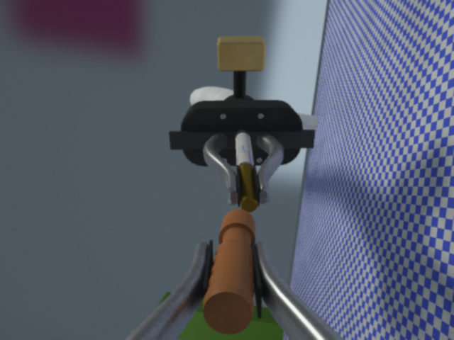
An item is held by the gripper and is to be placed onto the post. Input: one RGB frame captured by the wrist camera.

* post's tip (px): (249, 206)
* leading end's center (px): (238, 224)
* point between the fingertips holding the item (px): (232, 252)
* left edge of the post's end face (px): (241, 206)
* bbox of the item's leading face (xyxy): [222, 209, 255, 239]
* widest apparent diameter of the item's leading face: 33 px
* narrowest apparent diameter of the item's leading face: 30 px
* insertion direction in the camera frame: [-0.01, -0.50, 0.87]
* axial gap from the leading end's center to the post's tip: 0.0133 m
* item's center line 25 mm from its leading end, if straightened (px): (240, 258)
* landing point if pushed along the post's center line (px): (238, 209)
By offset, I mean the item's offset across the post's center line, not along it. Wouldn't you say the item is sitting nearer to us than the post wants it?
No
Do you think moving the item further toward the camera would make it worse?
No
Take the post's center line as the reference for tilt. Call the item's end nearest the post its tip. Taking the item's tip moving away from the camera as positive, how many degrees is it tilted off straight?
17°
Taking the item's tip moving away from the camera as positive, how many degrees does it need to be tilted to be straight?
-17°
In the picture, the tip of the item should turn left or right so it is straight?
left
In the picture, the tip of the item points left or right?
right
